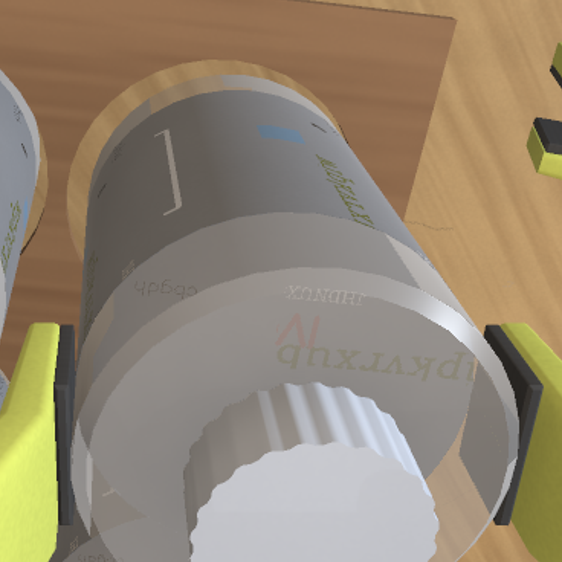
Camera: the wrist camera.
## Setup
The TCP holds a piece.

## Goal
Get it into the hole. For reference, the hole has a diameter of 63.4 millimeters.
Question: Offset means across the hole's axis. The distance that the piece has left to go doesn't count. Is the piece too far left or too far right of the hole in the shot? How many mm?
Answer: Right, 2.0 mm

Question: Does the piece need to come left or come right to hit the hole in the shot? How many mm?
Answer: Left, 2.0 mm

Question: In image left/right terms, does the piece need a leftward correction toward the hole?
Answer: Yes
